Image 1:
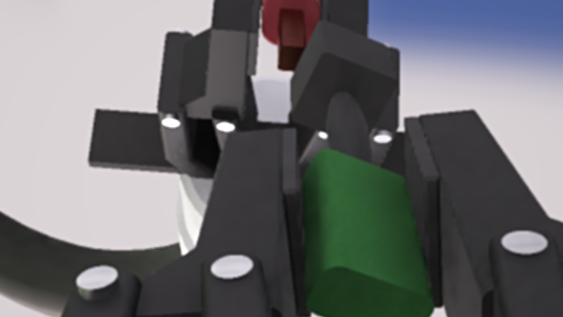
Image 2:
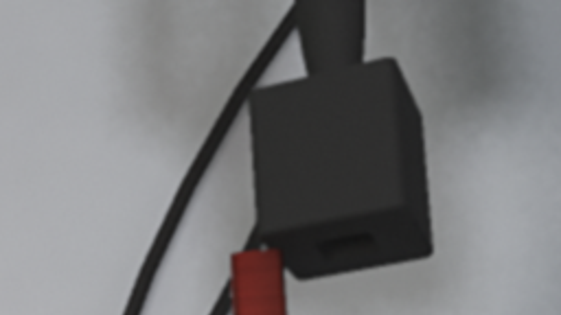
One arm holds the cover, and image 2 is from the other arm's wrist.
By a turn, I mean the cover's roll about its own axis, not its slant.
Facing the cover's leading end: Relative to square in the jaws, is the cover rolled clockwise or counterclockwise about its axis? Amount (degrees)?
Counterclockwise, 29.5°
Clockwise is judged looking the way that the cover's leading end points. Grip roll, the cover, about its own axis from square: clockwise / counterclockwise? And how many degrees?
Clockwise, 29.5°
